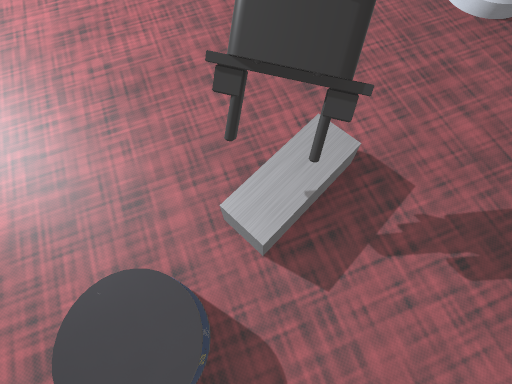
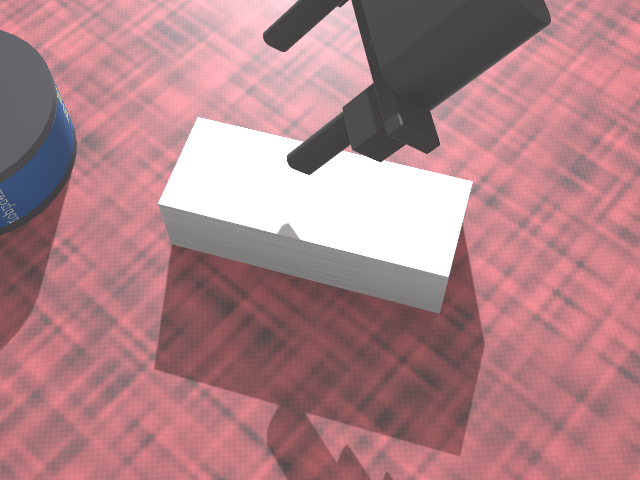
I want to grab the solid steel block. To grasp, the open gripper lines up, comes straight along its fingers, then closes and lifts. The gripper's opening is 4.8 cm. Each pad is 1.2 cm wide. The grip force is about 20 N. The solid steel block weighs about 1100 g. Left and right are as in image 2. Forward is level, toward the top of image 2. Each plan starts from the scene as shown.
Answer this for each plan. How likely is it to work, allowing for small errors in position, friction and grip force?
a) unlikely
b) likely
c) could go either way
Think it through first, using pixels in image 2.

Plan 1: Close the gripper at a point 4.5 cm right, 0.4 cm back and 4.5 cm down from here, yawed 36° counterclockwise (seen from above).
Open fingertips: [360, 148] and [453, 219]
Their height above the table: 2.1 cm
Way in: a finger hits the solid steel block at [468, 195].
Answer: a

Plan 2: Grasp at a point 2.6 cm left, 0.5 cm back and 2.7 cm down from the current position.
Open fingertips: [209, 108] and [225, 213]
Their height above the table: 3.9 cm
Way in: clear.
Between the pads: nothing. They close 0.6 cm short of it.
Answer: a
